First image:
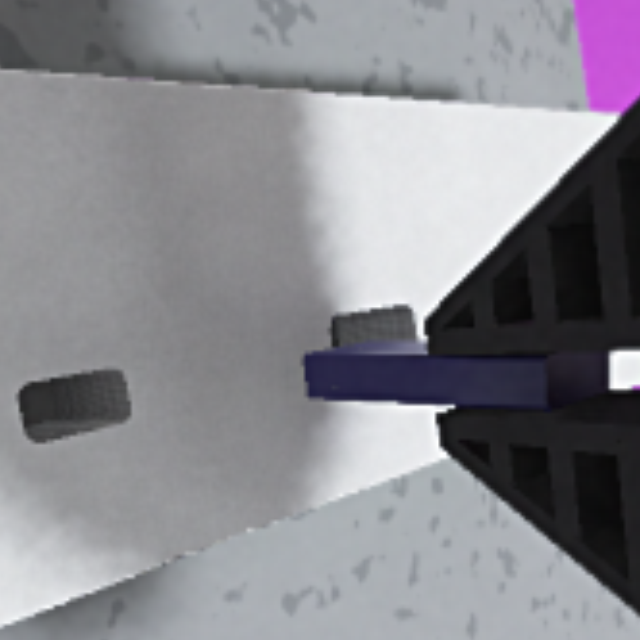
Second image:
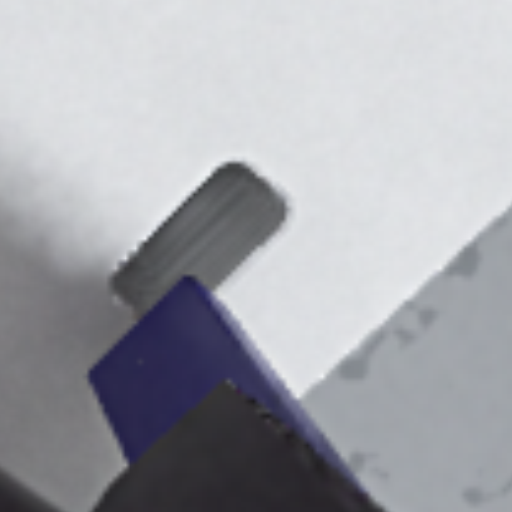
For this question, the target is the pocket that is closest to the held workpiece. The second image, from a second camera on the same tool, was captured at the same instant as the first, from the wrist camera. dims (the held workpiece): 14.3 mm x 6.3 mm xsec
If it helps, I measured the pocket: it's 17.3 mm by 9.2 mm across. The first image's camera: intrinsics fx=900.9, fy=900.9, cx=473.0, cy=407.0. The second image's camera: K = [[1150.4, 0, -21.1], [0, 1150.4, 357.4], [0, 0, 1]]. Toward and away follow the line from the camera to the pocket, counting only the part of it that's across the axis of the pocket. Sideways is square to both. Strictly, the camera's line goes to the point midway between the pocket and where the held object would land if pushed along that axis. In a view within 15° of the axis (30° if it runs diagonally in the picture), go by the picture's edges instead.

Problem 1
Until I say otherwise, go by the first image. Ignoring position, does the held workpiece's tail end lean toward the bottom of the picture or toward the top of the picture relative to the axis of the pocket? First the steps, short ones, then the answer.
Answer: Tip at [342, 368]
30 mm back along its center line: [522, 372]
If it were straight, that would be at [515, 361]
The difference has a component of 11.5 px toward the bottom of the picture
At about 8.51 px/mm, that's 11.5 / 8.51 = 1.4 mm
Its tail end leans asin(1.4 / 30) = 3° that way, so its tip points toward the top of the picture
Final answer: Down
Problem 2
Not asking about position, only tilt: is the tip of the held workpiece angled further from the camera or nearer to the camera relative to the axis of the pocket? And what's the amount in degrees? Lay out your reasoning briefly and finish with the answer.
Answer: If it were straight, the held workpiece would be seen about 42° from end-on
It's seen about 44° from end-on
Its tail end leans 44 - 42 = 2° further from the camera, so its tip points nearer to the camera
Final answer: Nearer, 2 degrees
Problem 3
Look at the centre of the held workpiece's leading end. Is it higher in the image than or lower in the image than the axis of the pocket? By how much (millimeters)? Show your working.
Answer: Tip at [342, 368], pocket at [379, 340]
Gap along the axis ≈ 1.5 mm
Pushed straight in, it lands at [335, 369]
Its miss has a component of 26.6 px toward the bottom of the picture
Scale that way ≈ 7.0 px/mm
Offset = 26.6 / 7.0 = 3.8 mm
Final answer: Lower, 3.8 mm
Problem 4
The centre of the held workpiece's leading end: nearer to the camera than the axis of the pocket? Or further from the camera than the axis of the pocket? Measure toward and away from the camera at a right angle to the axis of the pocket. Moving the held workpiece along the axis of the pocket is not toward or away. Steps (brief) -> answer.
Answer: The first image: tip at [342, 368], pocket at [379, 340]
The second image: tip at [155, 341], pocket at [200, 250]
Let g be the gap along the axis, d the offset away from the first image's camera, and s the offset downward in the first image
s ≈ 3.8 mm
In the first image it looks -5.4 mm out along the axis: 0.7 g + 0.72 d - 0.01 s = -5.4
In the second image it looks -8.3 mm across the axis (right is positive): 0.99 d + 0.14 s = -8.3
Solving: g = 1.5 mm, d = -8.9 mm
Final answer: Nearer
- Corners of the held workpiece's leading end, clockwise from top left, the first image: [301, 353], [376, 339], [380, 382], [306, 400]
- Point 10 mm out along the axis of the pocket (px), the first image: [429, 336]
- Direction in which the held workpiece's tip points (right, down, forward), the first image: [-0.79, -0.04, 0.61]
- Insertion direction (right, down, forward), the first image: [-0.77, 0.00, 0.64]
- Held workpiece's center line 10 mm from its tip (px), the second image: [187, 394]
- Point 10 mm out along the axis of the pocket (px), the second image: [230, 297]
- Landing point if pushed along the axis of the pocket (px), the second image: [152, 334]
